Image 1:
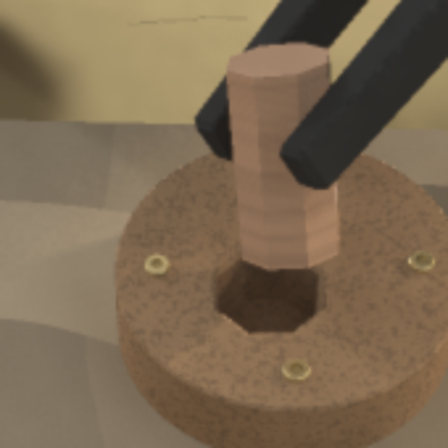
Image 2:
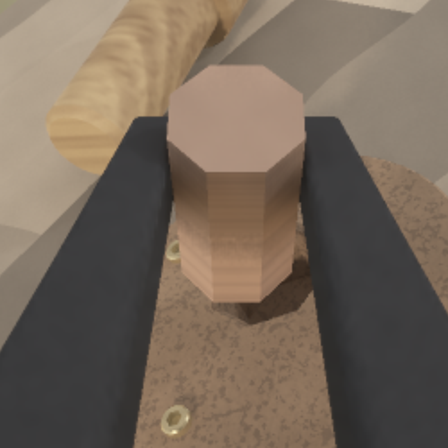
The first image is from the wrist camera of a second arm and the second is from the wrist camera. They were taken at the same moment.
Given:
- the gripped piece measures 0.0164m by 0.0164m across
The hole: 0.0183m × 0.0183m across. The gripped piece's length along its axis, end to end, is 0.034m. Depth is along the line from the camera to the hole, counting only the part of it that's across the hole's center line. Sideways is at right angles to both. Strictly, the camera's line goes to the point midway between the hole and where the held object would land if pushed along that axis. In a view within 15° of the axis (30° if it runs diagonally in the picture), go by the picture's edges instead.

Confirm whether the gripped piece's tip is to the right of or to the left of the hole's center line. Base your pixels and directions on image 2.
left
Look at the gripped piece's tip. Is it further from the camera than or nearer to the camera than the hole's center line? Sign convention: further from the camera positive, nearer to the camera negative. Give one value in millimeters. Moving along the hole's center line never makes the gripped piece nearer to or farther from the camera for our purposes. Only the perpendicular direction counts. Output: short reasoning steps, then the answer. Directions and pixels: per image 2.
Image 2: tip at [236, 252], hole at [267, 269]
Image 1: tip at [291, 248], hole at [269, 289]
Let g be the gap along the axis, d the offset away from image 2's camera, and s the offset to the right in image 2
s ≈ -2.5 mm
In image 2 it looks 4.6 mm out along the axis: 0.71 g + 0.7 d + 0.01 s = 4.6
In image 1 it looks 7.2 mm out along the axis: 0.62 g - 0.74 d + 0.26 s = 7.2
Solving: g = 9.3 mm, d = -2.8 mm
=> -2.8
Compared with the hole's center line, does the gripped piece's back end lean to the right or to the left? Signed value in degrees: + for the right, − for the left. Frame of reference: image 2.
15
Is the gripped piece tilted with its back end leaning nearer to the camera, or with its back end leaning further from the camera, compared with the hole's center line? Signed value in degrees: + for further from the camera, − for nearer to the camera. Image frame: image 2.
-22
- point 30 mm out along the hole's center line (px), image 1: [276, 174]
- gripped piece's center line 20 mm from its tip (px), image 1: [283, 139]
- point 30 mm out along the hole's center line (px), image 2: [186, 139]
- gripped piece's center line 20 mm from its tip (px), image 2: [236, 179]
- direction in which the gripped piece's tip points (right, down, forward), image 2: [0.00, 0.62, 0.78]
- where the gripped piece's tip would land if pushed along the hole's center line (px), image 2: [260, 289]
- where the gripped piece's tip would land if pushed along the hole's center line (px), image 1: [288, 282]
